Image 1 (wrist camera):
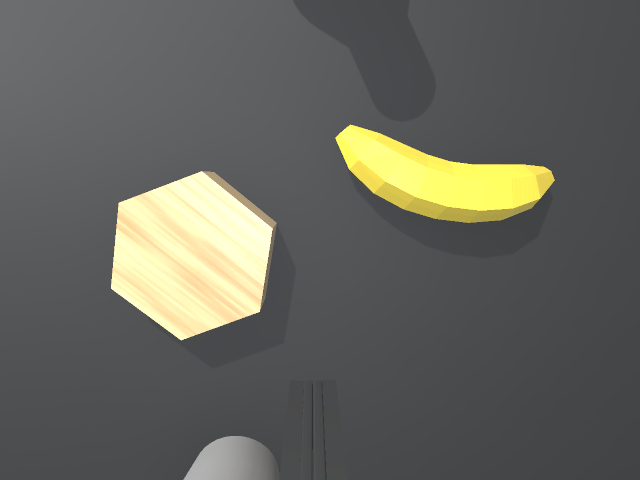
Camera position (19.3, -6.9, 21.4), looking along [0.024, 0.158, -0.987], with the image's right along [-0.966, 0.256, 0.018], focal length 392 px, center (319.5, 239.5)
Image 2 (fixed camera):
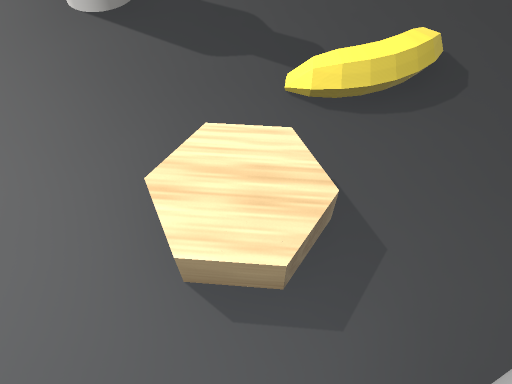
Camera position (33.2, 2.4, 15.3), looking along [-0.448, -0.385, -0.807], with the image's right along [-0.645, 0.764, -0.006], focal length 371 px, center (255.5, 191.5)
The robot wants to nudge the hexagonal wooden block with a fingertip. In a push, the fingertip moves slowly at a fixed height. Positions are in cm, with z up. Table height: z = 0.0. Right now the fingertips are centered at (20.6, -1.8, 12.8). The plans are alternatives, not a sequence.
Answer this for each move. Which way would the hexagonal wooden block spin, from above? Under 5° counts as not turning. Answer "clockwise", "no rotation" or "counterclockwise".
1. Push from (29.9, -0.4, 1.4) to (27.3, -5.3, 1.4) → clockwise
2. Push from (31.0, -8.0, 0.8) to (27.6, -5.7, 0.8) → no rotation
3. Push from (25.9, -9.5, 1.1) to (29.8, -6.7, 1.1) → counterclockwise
